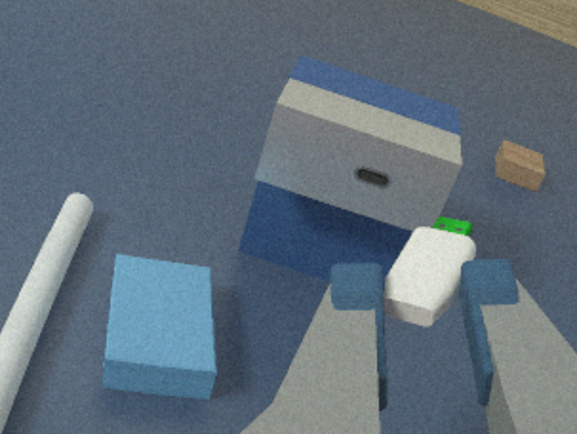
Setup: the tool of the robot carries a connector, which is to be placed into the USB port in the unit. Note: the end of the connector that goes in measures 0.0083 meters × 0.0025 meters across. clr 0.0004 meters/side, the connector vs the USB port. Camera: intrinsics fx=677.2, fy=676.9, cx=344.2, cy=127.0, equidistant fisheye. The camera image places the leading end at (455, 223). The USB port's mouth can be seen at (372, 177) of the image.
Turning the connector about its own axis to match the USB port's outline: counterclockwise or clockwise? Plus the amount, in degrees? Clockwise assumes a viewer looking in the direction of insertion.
Clockwise, 19 degrees
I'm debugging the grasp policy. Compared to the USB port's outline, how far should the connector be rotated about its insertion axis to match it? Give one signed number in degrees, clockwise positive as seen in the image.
19°
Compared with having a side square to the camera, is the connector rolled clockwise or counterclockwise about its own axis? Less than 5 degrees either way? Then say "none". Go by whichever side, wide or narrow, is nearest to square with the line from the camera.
Counterclockwise
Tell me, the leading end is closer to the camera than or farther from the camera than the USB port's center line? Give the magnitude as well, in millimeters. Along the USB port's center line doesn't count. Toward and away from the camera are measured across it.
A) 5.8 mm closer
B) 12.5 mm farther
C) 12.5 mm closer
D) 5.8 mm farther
C
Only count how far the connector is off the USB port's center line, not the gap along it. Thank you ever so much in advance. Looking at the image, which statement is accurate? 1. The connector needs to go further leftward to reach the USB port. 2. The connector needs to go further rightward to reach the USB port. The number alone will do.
1
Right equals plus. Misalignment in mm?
20.4 mm
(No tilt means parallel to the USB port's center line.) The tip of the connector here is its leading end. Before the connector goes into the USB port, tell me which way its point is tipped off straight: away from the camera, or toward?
Toward
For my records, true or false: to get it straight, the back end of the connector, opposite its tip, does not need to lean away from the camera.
True
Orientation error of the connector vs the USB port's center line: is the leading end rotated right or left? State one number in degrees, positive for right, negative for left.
+18
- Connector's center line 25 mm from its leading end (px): (414, 299)
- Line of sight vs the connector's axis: 40 degrees
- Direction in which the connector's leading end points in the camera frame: [0.42, -0.46, 0.78]
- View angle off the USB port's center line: 29 degrees
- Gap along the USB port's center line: 40.8 mm
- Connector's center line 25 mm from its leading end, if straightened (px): (458, 297)
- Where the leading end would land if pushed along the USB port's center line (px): (450, 140)
